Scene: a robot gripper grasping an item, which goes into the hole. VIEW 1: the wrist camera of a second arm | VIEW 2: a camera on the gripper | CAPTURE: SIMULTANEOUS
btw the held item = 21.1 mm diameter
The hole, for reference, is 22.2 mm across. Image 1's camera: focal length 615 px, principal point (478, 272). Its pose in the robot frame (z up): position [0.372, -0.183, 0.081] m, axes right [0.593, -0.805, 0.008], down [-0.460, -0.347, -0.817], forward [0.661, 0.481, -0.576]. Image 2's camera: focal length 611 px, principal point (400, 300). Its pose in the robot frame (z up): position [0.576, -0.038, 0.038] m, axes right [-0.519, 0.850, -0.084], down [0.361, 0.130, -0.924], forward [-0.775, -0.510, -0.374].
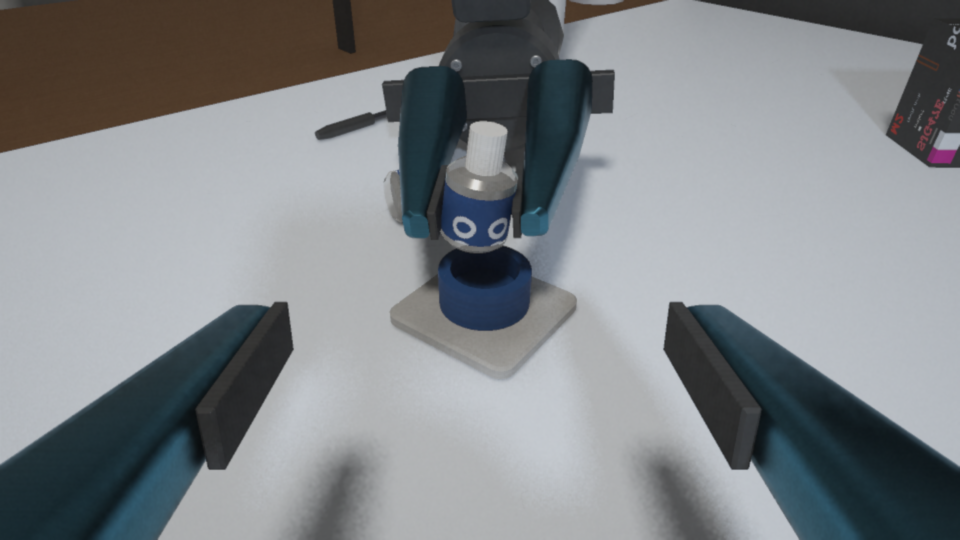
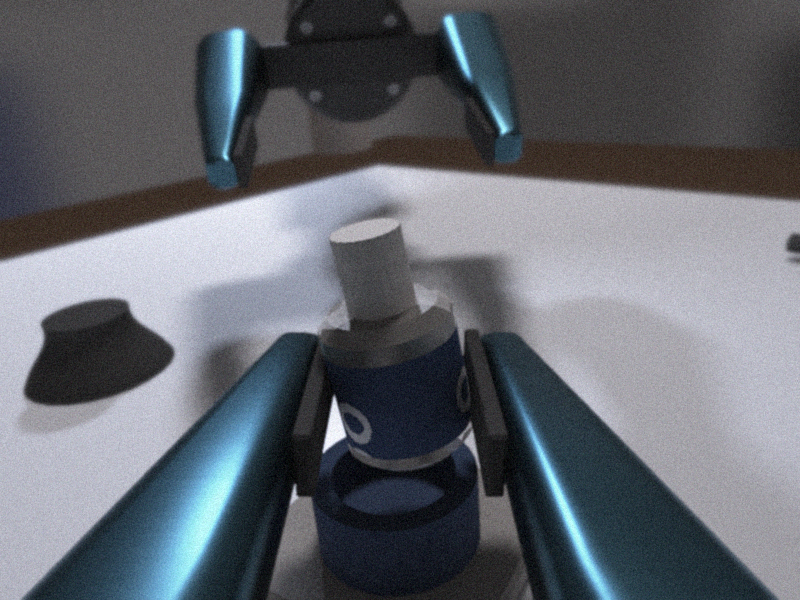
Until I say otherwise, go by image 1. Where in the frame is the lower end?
(473, 237)

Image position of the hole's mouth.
(485, 268)

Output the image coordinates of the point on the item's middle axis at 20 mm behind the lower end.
(481, 180)

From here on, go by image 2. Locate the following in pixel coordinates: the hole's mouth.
(393, 470)

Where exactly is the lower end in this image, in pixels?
(412, 436)

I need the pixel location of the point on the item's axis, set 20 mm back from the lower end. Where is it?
(387, 329)

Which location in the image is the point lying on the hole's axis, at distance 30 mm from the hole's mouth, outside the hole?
(376, 315)

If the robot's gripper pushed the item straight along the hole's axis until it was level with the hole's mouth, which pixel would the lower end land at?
(416, 481)

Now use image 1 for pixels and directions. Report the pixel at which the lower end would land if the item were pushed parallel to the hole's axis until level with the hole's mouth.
(473, 261)

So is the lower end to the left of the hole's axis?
yes

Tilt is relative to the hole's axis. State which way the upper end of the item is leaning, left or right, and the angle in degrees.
Right, 7 degrees

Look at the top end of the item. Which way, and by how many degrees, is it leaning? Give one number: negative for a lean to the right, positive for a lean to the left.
-7°

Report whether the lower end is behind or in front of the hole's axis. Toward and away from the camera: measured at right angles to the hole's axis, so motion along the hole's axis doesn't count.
behind

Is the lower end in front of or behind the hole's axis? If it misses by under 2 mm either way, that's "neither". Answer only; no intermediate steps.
behind

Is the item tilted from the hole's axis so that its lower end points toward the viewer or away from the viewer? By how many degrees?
0°
